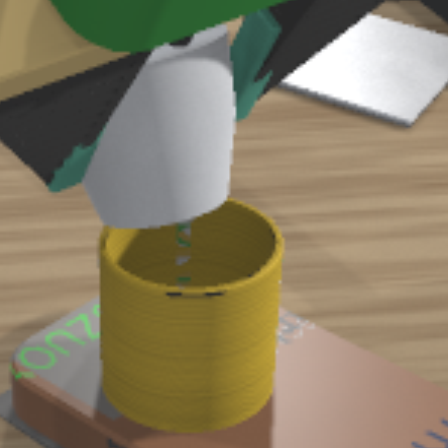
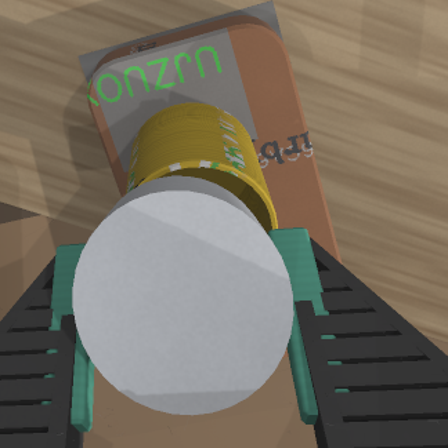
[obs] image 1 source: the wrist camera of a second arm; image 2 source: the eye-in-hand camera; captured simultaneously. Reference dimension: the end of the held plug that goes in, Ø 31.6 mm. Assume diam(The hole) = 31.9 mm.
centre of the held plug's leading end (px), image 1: [163, 206]
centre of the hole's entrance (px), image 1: [190, 239]
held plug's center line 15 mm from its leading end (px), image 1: [149, 127]
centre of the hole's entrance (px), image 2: [198, 231]
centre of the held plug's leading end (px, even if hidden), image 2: [181, 237]
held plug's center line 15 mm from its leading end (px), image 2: [181, 264]
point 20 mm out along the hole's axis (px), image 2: [204, 298]
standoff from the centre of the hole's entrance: 6.7 mm
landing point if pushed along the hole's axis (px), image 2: [181, 217]
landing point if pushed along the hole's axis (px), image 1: [163, 237]
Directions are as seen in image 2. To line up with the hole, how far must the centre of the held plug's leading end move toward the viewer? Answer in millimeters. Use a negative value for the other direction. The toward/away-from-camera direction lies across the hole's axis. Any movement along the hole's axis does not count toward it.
-3.6
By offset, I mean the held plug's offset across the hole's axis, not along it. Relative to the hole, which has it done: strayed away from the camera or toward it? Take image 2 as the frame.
toward
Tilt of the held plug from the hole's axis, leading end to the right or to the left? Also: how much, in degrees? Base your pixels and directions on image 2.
1 degree right
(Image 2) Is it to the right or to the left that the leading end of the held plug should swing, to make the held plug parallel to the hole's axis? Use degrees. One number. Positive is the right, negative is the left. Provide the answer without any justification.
-1
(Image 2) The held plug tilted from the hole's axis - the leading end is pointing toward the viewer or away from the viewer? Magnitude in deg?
18 degrees away
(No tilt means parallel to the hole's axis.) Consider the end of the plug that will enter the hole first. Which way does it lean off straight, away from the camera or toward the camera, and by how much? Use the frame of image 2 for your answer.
Away from the camera, 18°
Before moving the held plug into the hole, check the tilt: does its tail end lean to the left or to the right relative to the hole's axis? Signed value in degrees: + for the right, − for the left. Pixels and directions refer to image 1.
-11
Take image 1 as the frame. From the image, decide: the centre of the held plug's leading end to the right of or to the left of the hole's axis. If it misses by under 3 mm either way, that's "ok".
left
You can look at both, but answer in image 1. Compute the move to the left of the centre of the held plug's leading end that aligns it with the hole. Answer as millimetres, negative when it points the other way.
-5.1
